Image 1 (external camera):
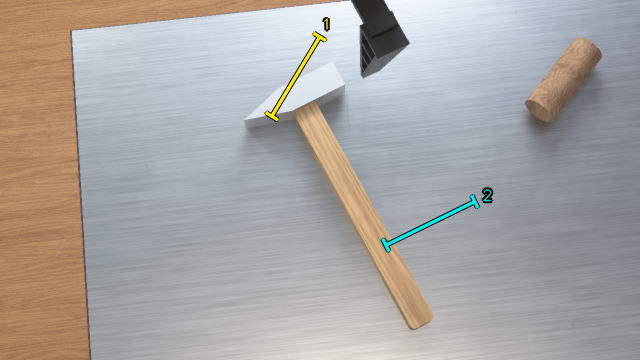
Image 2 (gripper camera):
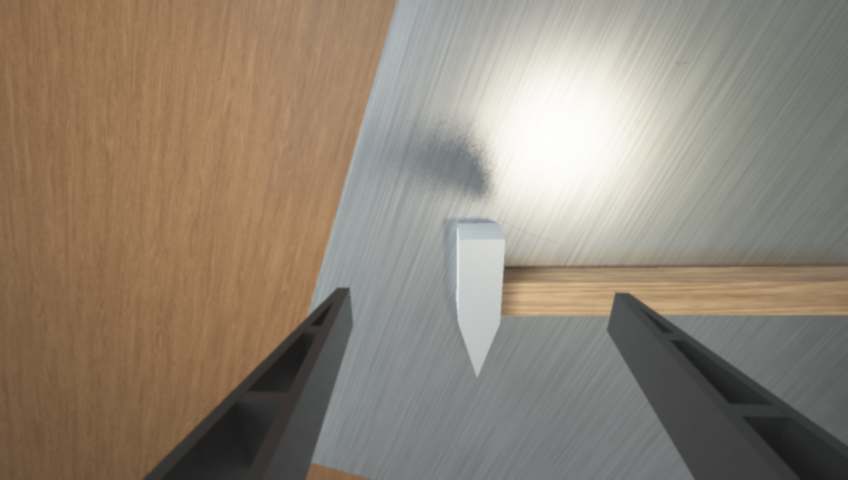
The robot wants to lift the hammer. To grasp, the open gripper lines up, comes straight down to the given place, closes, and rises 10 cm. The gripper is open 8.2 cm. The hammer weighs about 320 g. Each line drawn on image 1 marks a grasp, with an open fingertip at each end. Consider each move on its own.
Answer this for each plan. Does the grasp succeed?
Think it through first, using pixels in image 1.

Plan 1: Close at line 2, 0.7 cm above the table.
Open fingertips: (385, 245) and (474, 201)
Way in: a finger hits the hammer at (378, 237).
Answer: No

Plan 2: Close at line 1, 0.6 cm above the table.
Open fingertips: (271, 116) and (319, 36)
Way in: a finger hits the hammer at (263, 105).
Answer: No
